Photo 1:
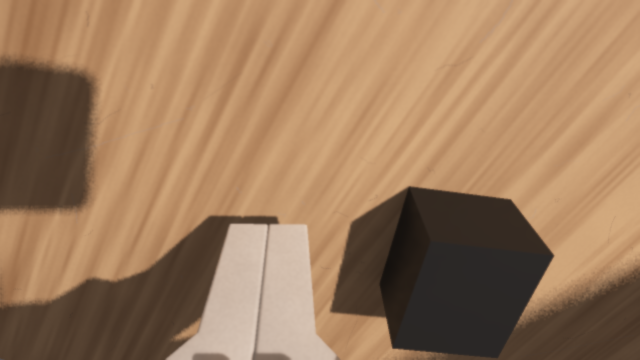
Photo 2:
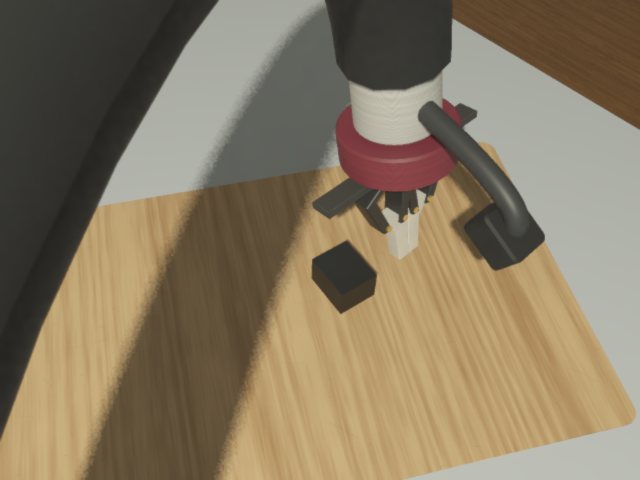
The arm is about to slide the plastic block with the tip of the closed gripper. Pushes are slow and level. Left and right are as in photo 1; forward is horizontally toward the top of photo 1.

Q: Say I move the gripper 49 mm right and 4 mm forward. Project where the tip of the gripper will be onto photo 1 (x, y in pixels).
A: (466, 223)

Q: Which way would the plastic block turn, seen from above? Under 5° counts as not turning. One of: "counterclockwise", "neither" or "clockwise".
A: clockwise
